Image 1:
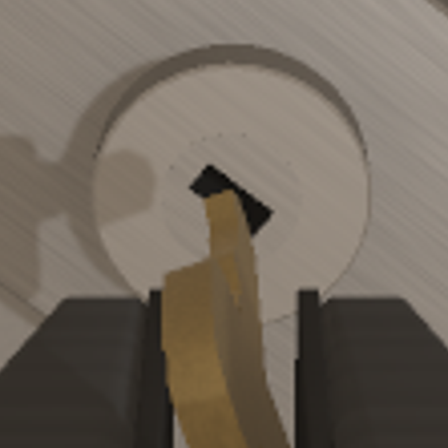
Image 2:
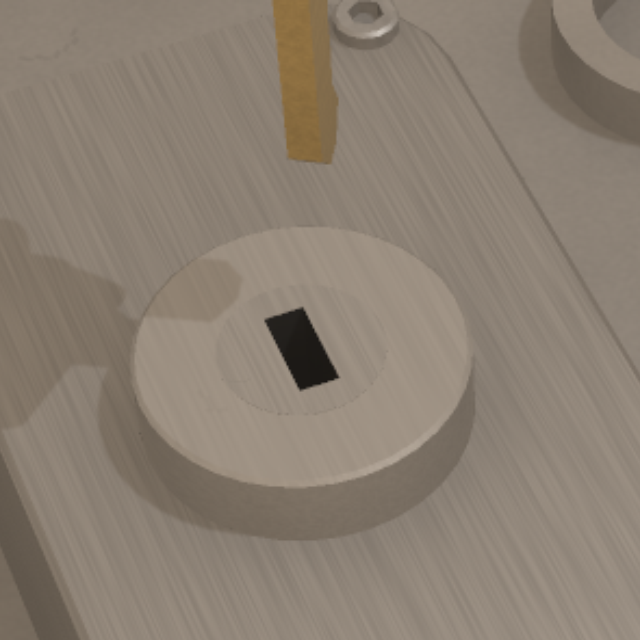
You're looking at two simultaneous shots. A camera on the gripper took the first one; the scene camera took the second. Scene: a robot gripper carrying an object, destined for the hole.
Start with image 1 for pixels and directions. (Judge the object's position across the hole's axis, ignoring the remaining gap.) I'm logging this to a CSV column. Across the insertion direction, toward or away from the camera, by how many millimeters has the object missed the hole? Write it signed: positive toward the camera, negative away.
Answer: 5.1

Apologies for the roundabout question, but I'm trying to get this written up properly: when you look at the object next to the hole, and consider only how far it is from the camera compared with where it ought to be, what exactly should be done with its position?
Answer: Move it farther from the camera

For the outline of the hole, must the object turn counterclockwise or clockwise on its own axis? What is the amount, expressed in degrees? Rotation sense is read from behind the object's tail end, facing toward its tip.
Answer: 31.8 degrees counterclockwise

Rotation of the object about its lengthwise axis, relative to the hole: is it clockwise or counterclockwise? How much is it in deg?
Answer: 31.8 degrees clockwise

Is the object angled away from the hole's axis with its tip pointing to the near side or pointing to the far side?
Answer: near side

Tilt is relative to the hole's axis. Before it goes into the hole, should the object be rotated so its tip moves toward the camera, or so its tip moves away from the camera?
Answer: It should be rotated so its tip moves away from the camera.

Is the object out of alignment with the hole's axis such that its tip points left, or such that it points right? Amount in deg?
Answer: 1.4 degrees left

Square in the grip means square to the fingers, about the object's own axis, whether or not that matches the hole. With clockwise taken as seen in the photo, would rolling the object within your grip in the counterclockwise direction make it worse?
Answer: Yes

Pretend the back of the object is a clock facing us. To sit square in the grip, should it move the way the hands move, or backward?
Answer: It should move the way the hands move, 19.3°.

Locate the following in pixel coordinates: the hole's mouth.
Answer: (231, 200)

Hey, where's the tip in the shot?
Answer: (227, 210)

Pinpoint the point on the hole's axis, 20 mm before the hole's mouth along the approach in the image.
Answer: (231, 279)

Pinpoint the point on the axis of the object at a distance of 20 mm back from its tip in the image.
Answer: (232, 305)

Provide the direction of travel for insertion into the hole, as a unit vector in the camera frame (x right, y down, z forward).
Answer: [0.00, -0.33, 0.94]

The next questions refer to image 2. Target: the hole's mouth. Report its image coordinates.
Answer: (301, 348)

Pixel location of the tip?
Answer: (316, 151)

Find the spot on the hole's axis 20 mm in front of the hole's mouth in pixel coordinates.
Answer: (282, 166)

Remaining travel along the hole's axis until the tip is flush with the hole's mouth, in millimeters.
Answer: 16.7 mm

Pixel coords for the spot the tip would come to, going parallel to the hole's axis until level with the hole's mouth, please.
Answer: (330, 303)

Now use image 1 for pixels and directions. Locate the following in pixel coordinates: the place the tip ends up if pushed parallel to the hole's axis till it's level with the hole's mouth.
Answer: (227, 148)

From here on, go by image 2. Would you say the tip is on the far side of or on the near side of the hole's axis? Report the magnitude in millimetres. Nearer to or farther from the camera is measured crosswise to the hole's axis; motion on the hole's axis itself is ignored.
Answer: 4.4 mm to the far side

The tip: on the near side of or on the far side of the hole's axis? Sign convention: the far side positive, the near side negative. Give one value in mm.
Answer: +4.4
